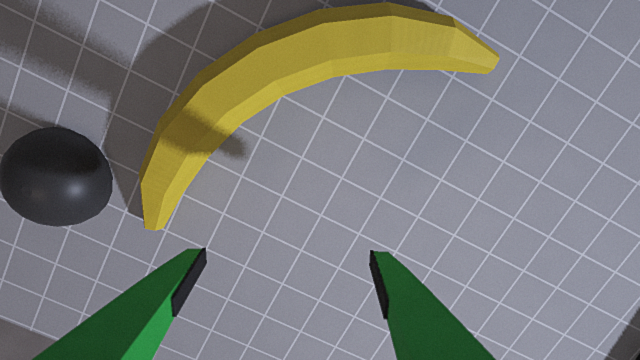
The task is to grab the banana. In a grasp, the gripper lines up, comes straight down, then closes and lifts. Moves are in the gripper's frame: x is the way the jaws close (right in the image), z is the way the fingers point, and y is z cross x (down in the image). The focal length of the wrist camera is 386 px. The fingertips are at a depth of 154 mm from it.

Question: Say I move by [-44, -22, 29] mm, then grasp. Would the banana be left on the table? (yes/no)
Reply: yes

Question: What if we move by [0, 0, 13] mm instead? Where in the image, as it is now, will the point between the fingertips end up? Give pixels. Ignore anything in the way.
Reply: [290, 242]
